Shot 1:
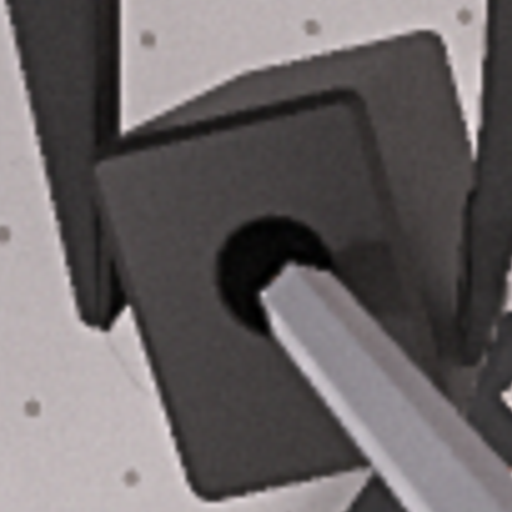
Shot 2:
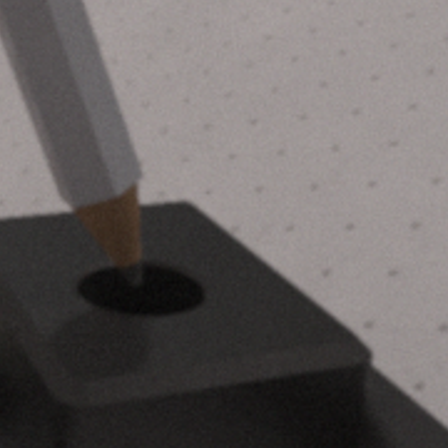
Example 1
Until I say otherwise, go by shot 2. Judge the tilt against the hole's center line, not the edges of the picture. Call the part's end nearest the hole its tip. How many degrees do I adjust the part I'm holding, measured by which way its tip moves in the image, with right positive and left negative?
-22°
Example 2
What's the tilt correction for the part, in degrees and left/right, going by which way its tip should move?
22° left
